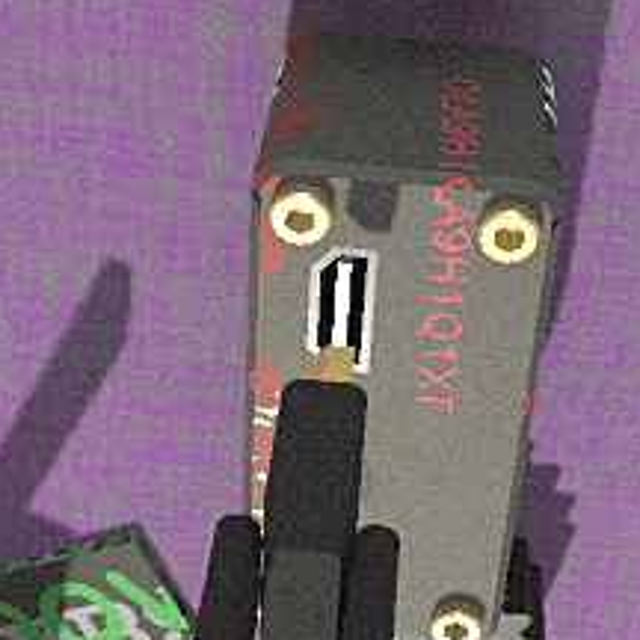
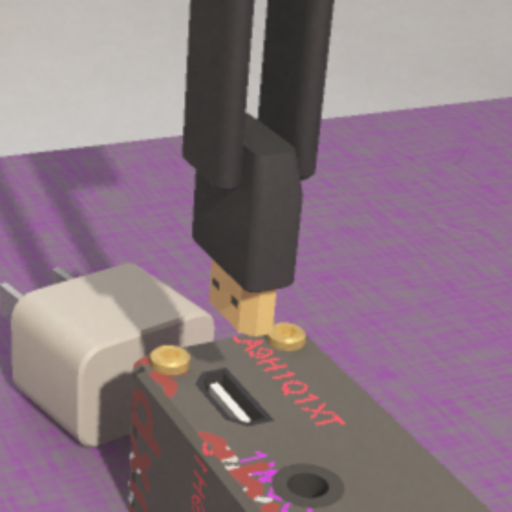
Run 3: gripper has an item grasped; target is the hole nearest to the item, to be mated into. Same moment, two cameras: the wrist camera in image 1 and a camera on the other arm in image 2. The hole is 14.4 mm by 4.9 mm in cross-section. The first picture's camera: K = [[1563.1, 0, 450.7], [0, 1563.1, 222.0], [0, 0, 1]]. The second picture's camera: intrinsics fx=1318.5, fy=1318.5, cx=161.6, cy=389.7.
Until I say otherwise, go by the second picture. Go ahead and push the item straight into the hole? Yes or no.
Yes. It's lined up and straight, so slide it straight in.
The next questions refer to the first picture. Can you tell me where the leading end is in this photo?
[329, 398]
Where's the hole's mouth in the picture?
[341, 310]
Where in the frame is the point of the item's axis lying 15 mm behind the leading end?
[315, 503]
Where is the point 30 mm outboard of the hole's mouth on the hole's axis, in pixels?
[315, 504]
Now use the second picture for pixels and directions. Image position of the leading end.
[236, 315]
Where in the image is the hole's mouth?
[229, 397]
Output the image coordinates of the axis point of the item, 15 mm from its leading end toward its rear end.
[243, 224]
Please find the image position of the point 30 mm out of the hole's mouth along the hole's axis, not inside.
[243, 223]
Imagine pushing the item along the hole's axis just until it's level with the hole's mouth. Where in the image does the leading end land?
[229, 397]
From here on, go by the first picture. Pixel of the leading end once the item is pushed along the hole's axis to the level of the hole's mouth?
[340, 310]
